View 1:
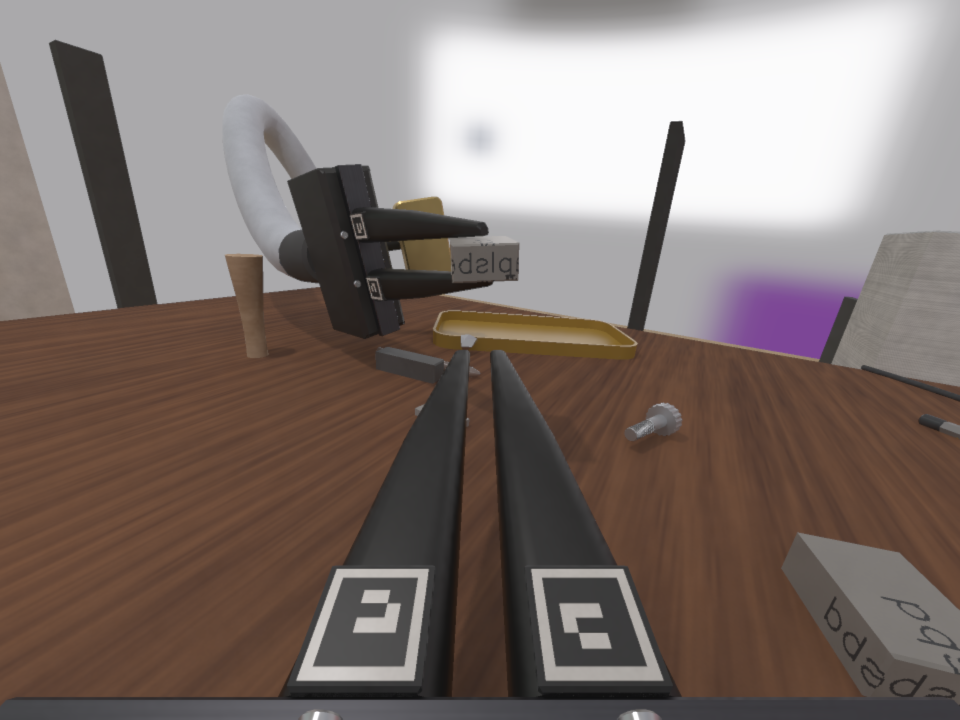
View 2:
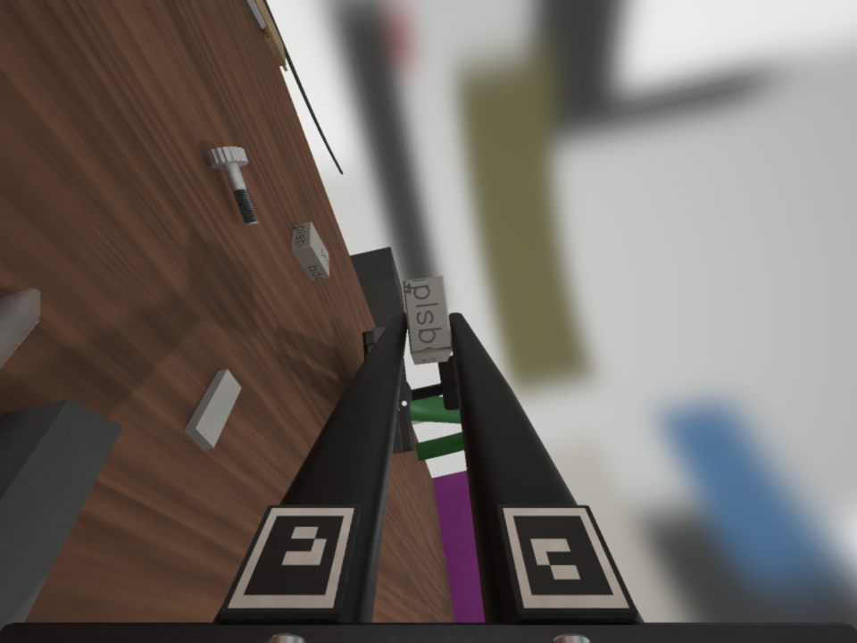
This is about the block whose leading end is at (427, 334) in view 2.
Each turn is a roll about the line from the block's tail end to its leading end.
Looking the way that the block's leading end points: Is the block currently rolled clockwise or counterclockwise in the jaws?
counterclockwise
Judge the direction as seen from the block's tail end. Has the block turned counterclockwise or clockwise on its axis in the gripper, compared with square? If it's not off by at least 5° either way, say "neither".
counterclockwise
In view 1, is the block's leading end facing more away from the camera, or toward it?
toward
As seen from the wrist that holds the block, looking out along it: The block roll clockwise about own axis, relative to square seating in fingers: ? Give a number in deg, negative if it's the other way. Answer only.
-6.9
